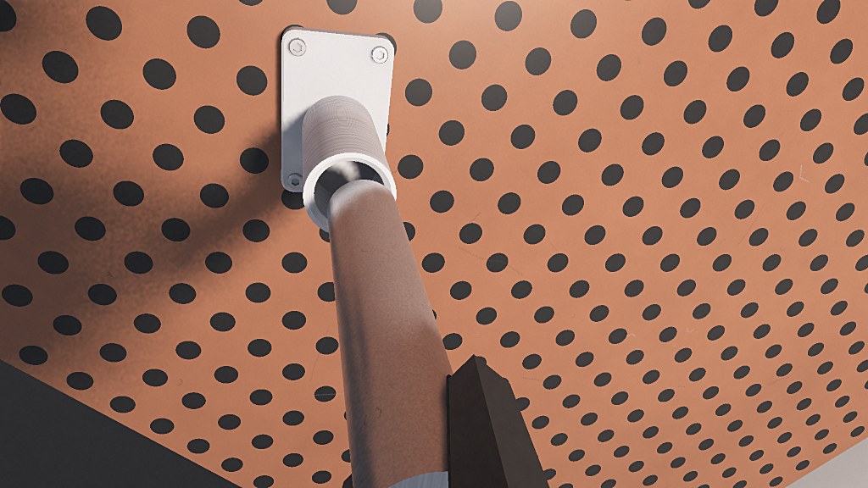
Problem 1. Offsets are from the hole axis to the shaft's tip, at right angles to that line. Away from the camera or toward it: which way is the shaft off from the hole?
away
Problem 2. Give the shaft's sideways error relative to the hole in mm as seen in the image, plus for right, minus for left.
+3 mm
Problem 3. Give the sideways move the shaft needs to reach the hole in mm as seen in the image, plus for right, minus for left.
-3 mm
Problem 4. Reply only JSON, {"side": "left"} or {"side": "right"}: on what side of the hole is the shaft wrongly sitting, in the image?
{"side": "right"}
